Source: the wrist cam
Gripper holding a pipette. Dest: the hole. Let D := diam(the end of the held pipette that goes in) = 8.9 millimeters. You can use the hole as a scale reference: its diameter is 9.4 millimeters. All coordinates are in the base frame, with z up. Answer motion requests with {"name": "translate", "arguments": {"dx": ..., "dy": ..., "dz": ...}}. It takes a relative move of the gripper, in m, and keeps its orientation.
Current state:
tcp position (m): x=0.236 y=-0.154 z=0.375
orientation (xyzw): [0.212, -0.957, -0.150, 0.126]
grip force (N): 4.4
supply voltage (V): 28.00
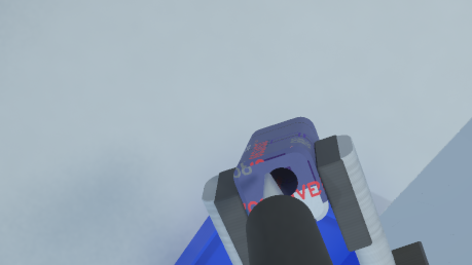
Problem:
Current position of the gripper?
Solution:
x=0.236 y=-0.154 z=0.375

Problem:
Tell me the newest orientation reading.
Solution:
[0.212, -0.957, -0.150, 0.126]
